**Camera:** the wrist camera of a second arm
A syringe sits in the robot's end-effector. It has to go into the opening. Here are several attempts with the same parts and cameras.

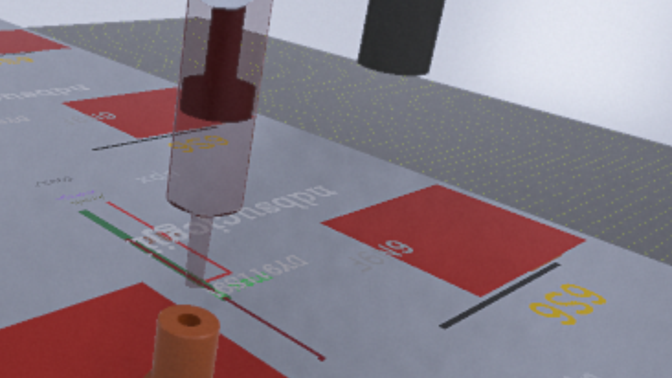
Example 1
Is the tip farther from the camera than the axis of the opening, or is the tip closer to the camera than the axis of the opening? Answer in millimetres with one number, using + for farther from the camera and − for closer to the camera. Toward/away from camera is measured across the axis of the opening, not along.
0.0

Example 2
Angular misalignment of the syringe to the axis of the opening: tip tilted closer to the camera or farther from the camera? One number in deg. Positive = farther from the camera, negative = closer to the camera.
0
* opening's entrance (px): (189, 319)
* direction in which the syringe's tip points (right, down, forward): [-0.09, 0.93, 0.36]

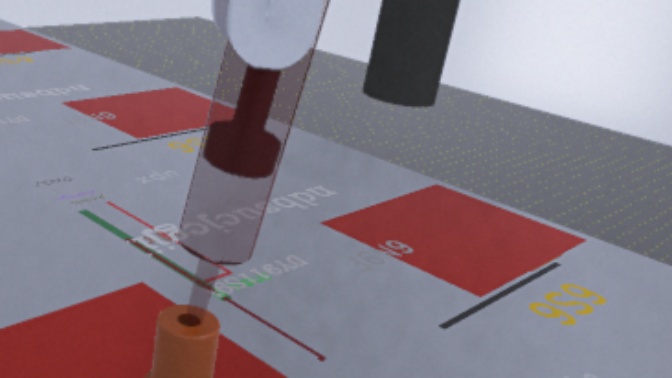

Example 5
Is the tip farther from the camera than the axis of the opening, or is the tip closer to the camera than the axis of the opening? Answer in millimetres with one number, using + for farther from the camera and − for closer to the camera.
-1.1

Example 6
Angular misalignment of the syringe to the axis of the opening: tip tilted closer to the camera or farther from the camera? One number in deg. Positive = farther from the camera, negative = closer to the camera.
3
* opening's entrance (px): (189, 319)
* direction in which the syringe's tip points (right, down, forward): [-0.20, 0.88, 0.42]

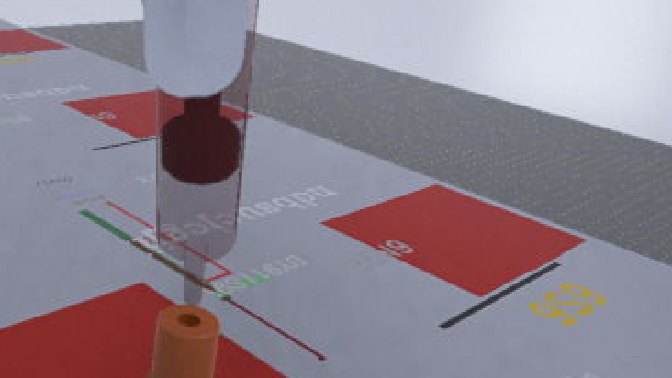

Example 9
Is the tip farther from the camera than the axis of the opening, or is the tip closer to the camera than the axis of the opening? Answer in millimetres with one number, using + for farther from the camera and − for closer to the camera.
-1.4

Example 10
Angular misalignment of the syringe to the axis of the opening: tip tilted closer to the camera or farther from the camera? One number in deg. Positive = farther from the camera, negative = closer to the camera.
20
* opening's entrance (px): (189, 319)
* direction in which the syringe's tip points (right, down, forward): [0.01, 0.76, 0.65]

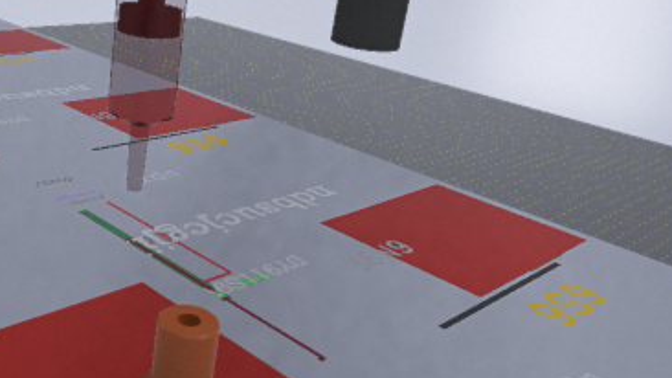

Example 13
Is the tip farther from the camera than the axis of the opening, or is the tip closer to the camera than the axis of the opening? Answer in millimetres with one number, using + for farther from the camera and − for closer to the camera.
30.5

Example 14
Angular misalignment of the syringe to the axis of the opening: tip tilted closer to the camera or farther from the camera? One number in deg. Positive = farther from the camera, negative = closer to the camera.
0
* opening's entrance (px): (189, 319)
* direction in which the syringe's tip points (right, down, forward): [-0.09, 0.93, 0.36]
